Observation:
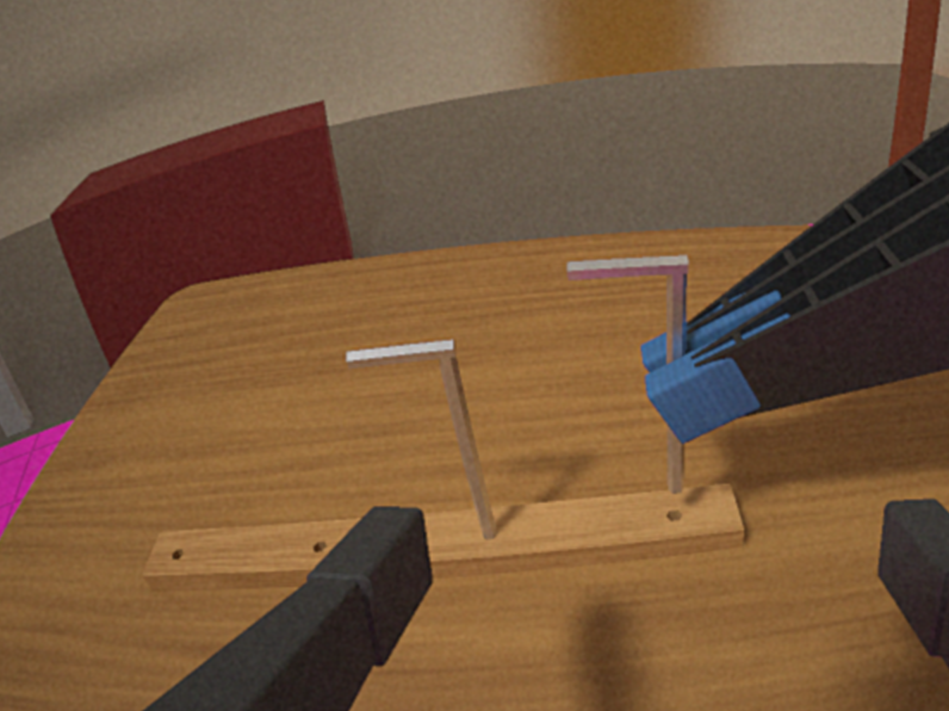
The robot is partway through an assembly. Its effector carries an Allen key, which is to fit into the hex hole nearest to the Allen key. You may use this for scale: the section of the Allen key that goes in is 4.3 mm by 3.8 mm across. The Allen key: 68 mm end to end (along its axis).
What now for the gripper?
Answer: Turn the Allen key 2° anticlockwise, as seen from its upper end. Then push it straight in.
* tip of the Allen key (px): (675, 489)
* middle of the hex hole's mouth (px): (674, 515)
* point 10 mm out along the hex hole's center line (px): (674, 490)
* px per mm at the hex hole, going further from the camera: 2.6
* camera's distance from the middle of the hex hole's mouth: 19.4 cm
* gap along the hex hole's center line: 10 mm
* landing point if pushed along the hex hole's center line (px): (675, 516)
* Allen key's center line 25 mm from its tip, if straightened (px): (676, 416)
